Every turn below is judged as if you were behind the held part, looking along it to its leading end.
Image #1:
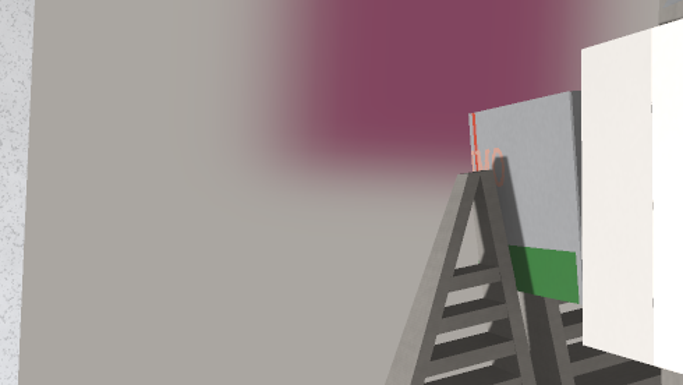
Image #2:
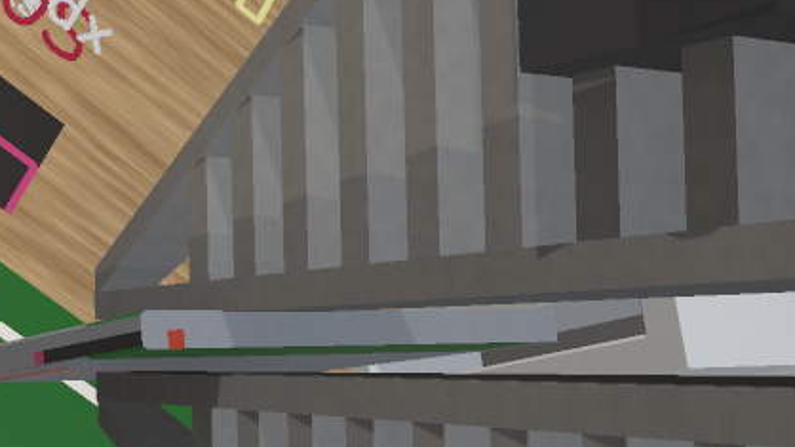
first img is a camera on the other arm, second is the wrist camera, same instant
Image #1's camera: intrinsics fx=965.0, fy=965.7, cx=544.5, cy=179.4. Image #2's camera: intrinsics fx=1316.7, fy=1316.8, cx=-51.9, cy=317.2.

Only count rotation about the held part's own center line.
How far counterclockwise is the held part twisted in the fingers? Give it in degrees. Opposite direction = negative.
5
